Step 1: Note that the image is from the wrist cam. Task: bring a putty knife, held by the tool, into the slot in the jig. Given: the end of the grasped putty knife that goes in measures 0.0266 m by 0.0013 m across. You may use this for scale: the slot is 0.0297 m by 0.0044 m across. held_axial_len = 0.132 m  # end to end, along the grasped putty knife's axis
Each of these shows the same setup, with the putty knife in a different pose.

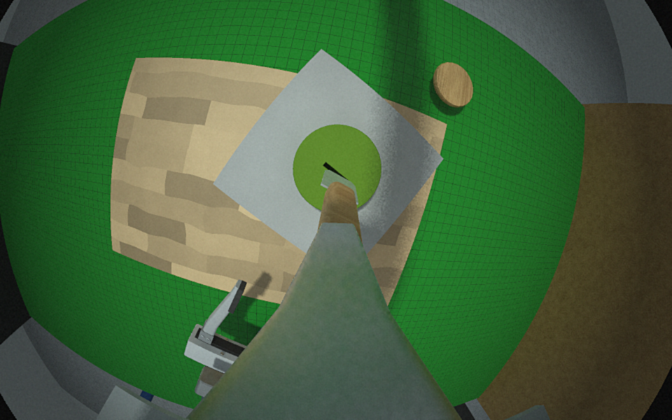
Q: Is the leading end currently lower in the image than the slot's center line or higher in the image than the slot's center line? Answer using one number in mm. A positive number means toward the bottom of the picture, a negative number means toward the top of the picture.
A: 0
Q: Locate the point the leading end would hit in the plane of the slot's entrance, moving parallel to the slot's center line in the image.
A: [336, 174]

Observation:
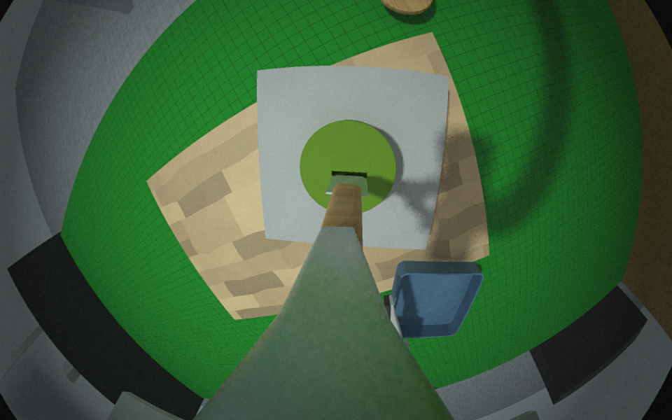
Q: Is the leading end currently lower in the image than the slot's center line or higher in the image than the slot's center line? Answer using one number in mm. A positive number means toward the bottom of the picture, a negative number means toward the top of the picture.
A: 0
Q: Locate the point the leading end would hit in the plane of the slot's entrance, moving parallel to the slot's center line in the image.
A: [349, 174]

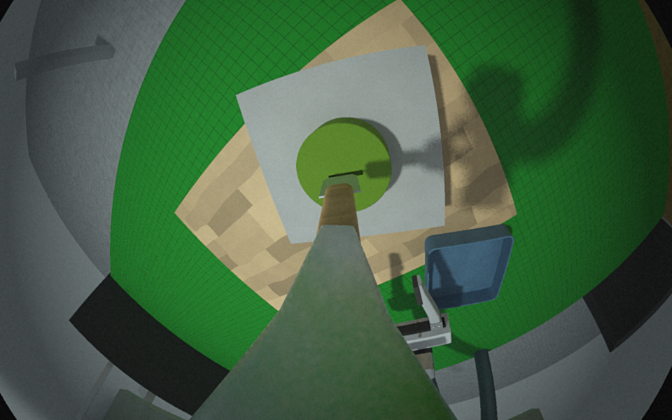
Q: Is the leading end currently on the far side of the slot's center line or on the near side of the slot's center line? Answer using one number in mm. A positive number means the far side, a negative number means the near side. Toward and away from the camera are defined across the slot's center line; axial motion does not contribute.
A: -1
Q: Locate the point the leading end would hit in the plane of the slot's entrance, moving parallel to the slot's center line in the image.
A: [341, 172]

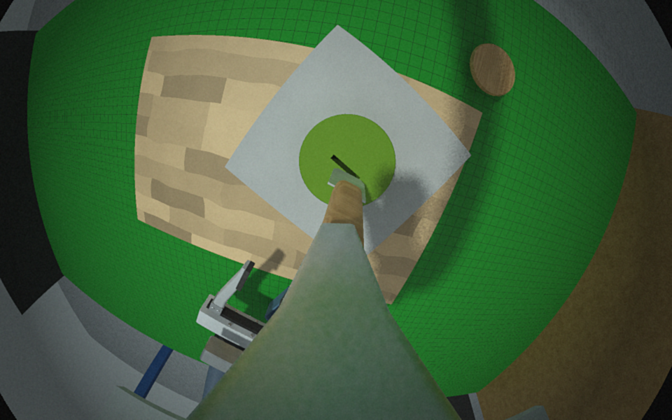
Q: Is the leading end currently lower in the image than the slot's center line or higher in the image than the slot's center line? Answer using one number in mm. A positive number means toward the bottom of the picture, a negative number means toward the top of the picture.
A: 4
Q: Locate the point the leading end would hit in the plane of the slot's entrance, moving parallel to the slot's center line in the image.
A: [349, 172]
